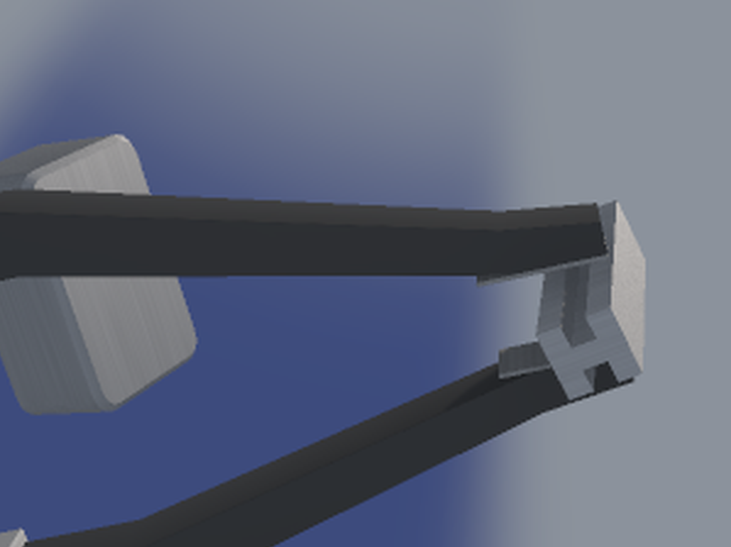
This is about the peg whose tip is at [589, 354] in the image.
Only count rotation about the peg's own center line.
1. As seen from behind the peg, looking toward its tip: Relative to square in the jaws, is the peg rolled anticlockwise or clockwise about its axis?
Clockwise
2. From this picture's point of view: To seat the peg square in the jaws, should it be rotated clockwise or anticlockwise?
Clockwise
